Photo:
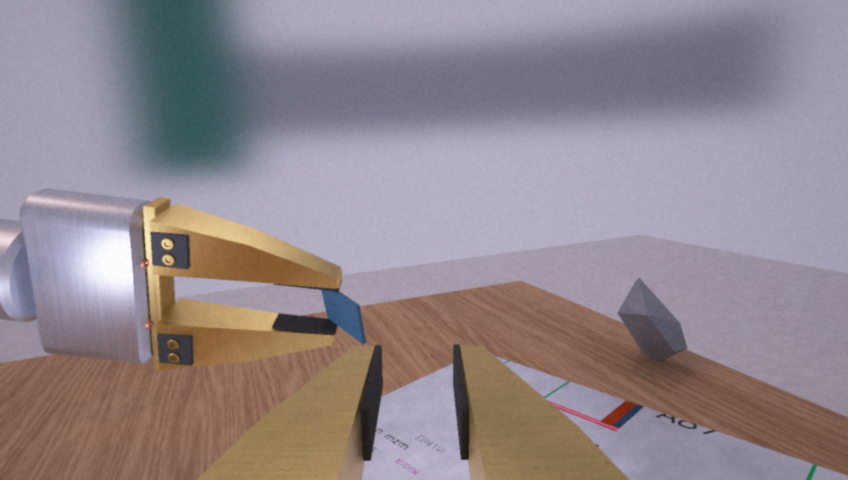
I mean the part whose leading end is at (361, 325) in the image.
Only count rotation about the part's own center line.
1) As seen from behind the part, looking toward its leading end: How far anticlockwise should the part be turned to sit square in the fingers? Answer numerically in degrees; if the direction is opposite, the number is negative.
15.3
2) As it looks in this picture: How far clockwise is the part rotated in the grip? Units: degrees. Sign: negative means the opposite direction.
-15.3
